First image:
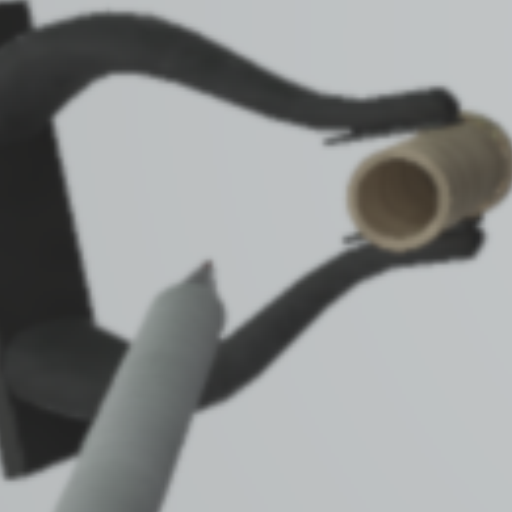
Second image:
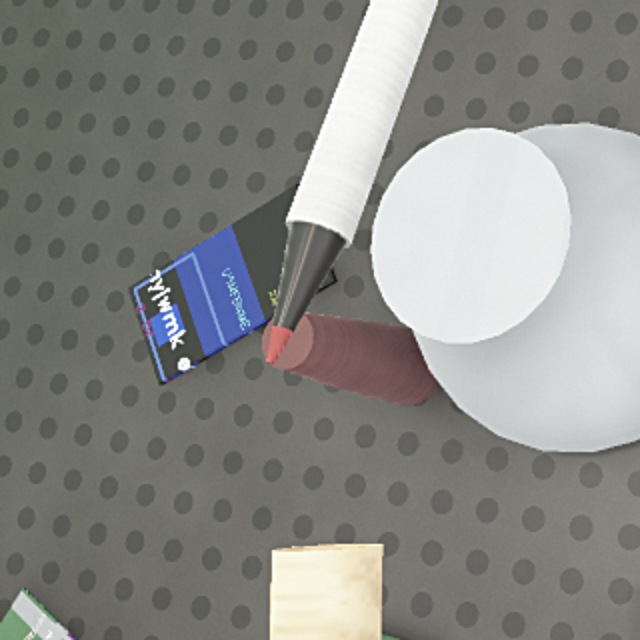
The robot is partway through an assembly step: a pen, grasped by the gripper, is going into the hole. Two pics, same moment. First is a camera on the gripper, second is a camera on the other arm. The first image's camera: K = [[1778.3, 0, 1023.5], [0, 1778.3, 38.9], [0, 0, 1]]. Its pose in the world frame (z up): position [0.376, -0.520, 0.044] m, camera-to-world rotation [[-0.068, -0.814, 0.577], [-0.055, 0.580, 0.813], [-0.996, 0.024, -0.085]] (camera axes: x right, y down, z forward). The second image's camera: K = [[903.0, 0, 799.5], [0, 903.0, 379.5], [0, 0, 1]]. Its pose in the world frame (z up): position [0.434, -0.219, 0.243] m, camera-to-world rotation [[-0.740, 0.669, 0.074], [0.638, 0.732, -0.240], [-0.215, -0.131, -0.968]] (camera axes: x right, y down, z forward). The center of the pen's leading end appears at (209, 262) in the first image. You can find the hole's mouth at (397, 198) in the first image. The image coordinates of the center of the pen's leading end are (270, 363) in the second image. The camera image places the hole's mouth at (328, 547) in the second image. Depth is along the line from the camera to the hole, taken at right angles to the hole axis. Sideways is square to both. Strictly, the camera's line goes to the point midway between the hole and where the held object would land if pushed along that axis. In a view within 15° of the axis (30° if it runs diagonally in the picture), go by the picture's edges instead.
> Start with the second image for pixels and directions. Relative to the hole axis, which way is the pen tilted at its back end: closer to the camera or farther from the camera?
Farther
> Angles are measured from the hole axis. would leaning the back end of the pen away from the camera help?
no
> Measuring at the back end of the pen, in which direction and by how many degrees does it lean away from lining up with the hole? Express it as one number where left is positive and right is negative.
-16°
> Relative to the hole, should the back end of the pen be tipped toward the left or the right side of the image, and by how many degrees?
Toward the left side, 16 degrees
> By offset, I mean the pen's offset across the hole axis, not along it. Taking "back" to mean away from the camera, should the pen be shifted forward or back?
back
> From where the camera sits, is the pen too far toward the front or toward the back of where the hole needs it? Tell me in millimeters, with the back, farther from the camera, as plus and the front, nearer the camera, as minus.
-15.6 mm
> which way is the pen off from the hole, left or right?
left
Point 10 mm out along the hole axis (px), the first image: (377, 209)
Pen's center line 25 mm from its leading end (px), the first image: (182, 329)
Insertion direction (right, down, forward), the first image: [-0.05, -0.07, 1.00]
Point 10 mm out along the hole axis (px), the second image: (330, 484)
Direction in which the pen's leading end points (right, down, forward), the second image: [-0.17, 0.94, -0.31]
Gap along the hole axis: 27.4 mm
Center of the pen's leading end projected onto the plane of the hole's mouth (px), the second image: (264, 557)
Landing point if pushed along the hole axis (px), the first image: (282, 227)
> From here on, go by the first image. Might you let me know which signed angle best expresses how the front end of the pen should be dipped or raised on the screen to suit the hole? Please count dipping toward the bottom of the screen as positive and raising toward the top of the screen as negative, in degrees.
+14°
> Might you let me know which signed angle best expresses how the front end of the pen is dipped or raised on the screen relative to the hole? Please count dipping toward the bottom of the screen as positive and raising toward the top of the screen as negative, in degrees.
-14°
